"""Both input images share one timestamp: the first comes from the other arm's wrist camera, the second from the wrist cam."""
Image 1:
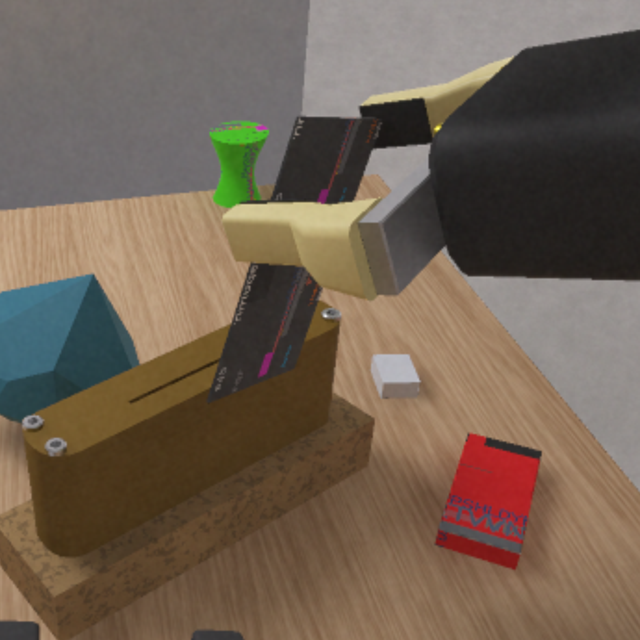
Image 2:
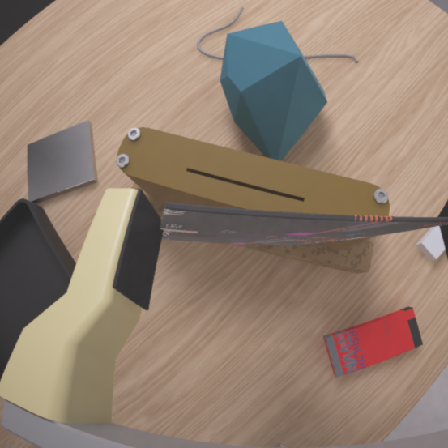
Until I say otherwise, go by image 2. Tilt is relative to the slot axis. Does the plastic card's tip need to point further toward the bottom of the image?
Yes

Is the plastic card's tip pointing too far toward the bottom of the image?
No

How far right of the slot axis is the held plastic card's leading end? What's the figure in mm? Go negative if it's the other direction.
-4.6

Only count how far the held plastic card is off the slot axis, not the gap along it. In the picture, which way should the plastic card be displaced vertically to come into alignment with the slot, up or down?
Up

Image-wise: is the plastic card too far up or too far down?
Too far down

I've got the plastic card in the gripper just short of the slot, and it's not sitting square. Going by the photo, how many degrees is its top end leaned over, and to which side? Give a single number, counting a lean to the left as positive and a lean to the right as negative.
-19.3°

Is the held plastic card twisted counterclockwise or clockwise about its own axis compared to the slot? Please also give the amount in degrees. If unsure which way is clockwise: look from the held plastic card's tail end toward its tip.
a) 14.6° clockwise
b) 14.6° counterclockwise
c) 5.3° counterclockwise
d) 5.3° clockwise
b

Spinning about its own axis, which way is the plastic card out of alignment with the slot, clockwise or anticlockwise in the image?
It's out anticlockwise.
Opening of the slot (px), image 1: (193, 372)
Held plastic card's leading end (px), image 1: (253, 384)
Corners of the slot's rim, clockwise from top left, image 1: (129, 400), (250, 343), (253, 345), (132, 403)
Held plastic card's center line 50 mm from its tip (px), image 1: (302, 237)
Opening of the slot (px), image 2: (243, 184)
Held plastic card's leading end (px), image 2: (227, 242)
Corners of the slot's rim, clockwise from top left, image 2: (188, 167), (303, 197), (302, 201), (187, 171)
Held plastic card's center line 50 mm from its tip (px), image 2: (270, 234)
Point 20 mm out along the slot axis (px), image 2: (240, 168)
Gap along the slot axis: 10.4 mm
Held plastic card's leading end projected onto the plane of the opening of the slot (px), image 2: (230, 245)
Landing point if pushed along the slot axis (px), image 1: (251, 410)

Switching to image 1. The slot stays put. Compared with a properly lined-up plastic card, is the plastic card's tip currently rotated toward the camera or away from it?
The tip is rotated 13.5° toward the camera.

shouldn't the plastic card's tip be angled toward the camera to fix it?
no
